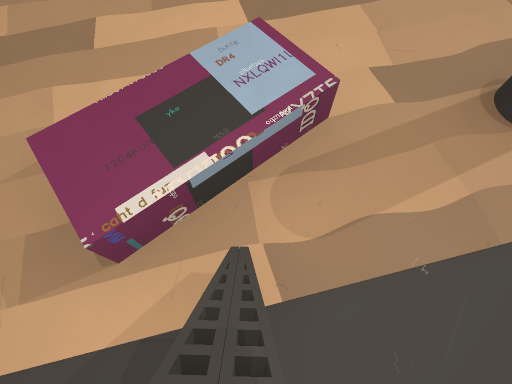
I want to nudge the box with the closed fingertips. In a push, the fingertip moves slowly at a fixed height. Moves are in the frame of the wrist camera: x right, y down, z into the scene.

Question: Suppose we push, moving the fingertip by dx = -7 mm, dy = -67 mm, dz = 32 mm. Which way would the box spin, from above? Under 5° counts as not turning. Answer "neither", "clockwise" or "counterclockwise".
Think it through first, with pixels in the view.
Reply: The push goes from (240, 258) to (230, 132).
In the view, it goes mostly up.
The center of mass is at (196, 126). Projected to the push's height, it's at (198, 133).
The push's line passes right of the center of mass.
Pushing up, right of the center of mass, turns it counterclockwise.
Answer: counterclockwise
